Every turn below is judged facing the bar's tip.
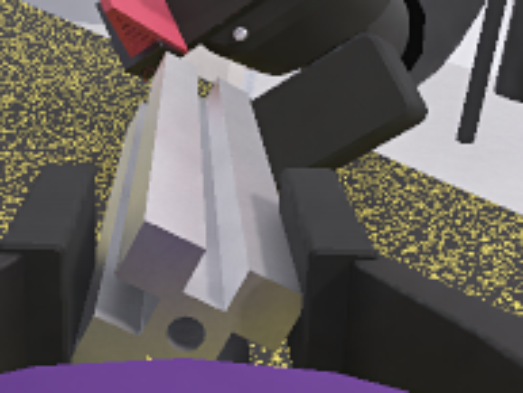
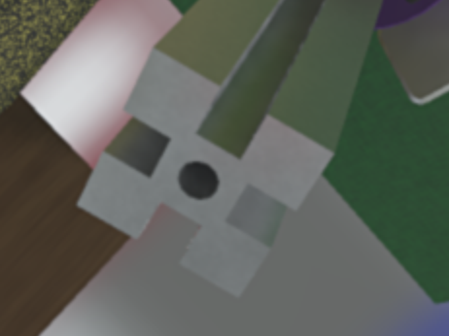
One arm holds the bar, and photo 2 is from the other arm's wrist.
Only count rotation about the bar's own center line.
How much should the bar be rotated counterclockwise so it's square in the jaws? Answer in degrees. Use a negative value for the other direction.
-26.2
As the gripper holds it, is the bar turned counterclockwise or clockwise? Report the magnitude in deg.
26.2° counterclockwise
